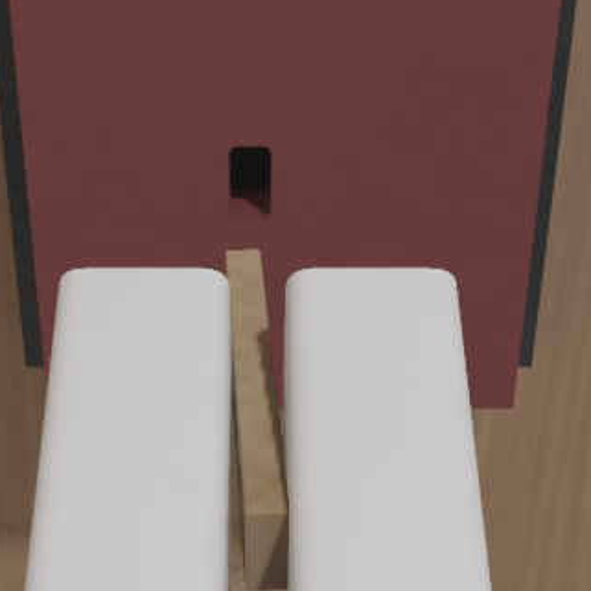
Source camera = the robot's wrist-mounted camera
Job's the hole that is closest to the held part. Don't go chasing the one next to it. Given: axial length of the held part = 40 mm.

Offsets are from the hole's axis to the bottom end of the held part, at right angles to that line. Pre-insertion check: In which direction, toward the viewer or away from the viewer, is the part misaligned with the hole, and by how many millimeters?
Away from the viewer, 2.8 mm

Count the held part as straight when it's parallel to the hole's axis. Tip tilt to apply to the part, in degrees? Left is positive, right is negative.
-3.0°

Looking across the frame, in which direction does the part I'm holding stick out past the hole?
To the left.

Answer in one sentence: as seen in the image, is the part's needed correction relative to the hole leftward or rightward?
Its needed correction is rightward.
